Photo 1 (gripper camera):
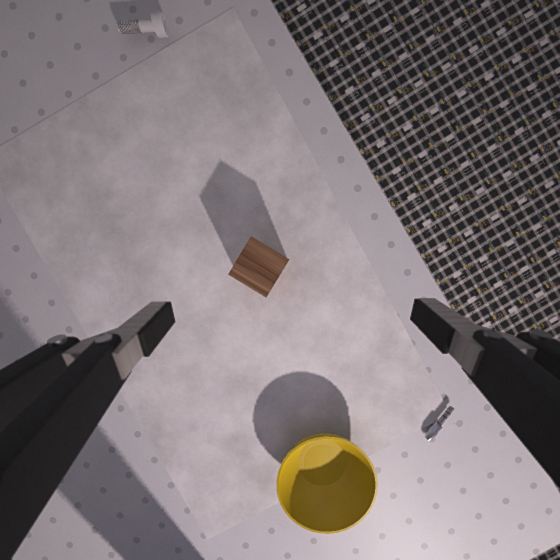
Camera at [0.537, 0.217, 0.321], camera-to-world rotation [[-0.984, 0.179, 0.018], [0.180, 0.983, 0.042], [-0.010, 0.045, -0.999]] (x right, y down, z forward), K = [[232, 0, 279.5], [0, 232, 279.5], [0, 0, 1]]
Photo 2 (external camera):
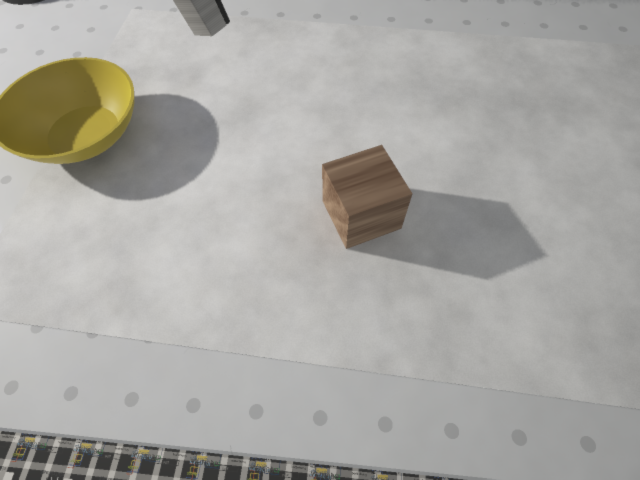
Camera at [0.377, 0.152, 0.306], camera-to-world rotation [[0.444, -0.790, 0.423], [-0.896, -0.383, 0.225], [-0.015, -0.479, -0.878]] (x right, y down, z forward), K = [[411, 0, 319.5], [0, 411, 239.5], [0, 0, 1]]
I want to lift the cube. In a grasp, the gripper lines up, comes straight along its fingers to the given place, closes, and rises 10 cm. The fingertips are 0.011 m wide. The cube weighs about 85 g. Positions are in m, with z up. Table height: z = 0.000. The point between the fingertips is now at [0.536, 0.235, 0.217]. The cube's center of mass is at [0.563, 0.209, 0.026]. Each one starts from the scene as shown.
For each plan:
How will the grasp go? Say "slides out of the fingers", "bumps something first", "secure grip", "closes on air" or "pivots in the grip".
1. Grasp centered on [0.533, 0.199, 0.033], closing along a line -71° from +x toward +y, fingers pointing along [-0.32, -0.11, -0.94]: slides out of the fingers
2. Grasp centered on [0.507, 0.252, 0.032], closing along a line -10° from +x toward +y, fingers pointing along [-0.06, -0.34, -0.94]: bumps something first
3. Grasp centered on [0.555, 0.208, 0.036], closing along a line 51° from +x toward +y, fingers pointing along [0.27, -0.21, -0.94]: secure grip
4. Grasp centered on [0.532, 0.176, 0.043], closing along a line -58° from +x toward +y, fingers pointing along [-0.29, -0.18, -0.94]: closes on air
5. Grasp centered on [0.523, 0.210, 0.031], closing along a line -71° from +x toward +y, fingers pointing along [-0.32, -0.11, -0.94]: slides out of the fingers
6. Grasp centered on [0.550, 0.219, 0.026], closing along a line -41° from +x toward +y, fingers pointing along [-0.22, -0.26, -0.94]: secure grip
